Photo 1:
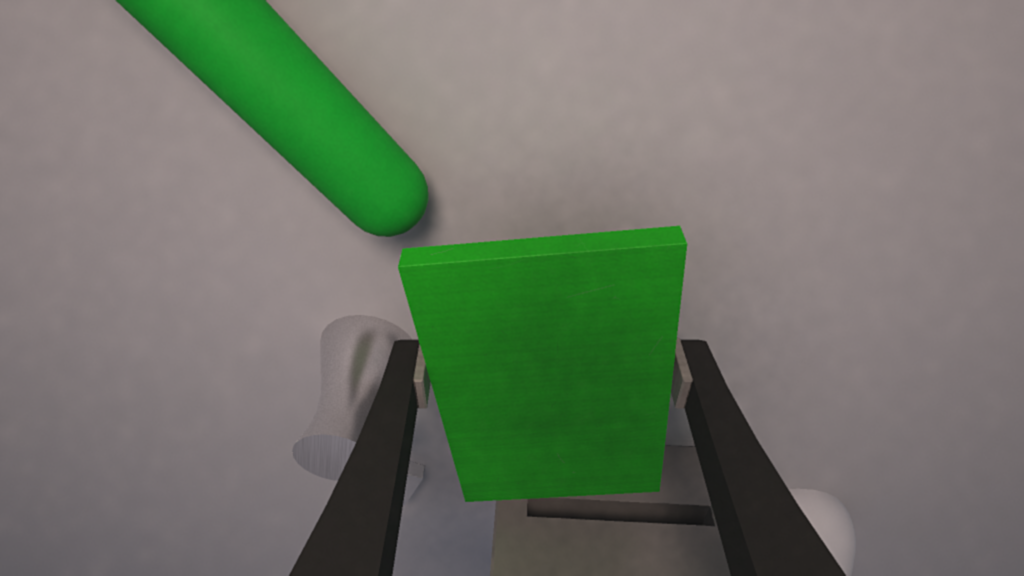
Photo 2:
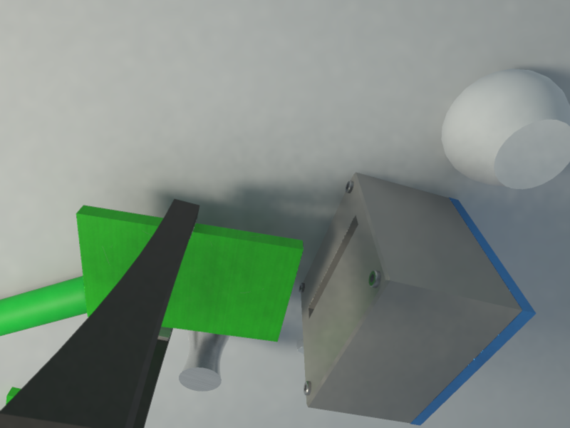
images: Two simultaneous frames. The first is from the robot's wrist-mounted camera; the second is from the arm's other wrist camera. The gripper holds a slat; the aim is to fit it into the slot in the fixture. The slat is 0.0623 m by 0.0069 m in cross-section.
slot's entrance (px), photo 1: [619, 510]
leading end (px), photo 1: [560, 487]
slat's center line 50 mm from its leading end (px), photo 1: [551, 387]
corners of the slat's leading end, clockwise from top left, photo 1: [466, 483], [655, 472], [659, 492], [465, 502]
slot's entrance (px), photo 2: [330, 270]
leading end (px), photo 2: [289, 294]
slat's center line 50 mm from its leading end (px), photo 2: [187, 279]
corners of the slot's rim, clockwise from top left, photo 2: [355, 214], [358, 224], [308, 319], [308, 307]
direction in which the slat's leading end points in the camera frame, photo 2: [0.98, 0.16, 0.10]
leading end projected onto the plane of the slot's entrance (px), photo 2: [315, 300]
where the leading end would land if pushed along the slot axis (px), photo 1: [558, 508]
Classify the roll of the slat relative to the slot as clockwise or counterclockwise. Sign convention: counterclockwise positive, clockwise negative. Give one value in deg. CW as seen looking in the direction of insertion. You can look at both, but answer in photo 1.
3
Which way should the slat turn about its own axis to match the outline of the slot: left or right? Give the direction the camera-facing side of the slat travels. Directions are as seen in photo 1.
left
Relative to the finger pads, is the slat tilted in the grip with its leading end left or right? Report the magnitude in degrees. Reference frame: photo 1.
right, 6°
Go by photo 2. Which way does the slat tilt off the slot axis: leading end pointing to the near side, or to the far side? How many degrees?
near side, 5°
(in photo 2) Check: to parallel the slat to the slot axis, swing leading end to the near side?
no
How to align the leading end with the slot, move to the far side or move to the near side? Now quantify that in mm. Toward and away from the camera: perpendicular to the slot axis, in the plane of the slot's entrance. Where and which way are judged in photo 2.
near side, 14 mm
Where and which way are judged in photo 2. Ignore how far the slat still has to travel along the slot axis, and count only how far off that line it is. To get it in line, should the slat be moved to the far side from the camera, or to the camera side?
To the camera side, 14 mm.
